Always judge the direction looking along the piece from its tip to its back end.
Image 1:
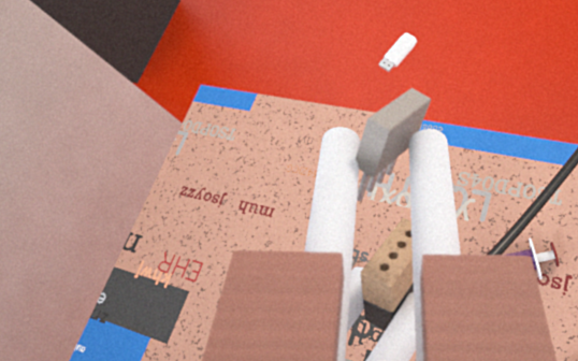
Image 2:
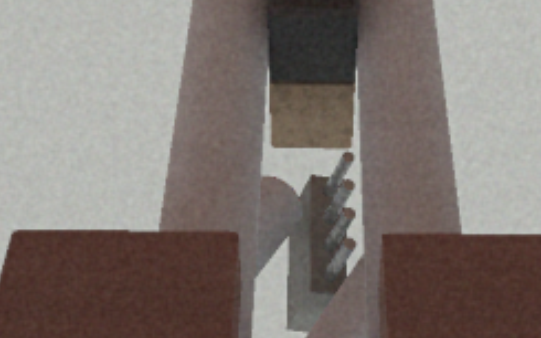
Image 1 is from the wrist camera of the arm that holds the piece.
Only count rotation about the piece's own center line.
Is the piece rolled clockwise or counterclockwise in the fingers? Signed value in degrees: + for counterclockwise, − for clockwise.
31.2
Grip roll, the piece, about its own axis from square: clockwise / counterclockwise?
counterclockwise
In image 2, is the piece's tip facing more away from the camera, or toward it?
toward
